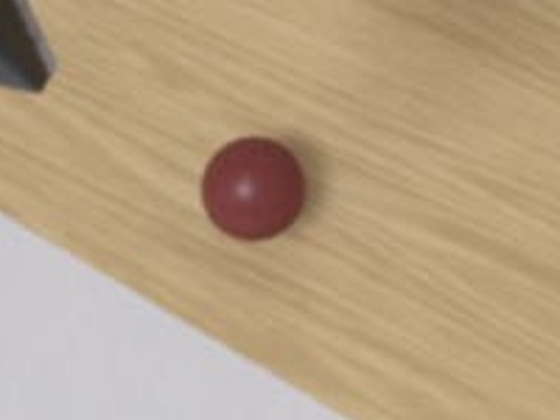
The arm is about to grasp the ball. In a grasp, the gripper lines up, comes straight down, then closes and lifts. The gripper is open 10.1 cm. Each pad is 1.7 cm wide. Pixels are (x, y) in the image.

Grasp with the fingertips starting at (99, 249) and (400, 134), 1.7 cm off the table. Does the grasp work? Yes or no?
Yes
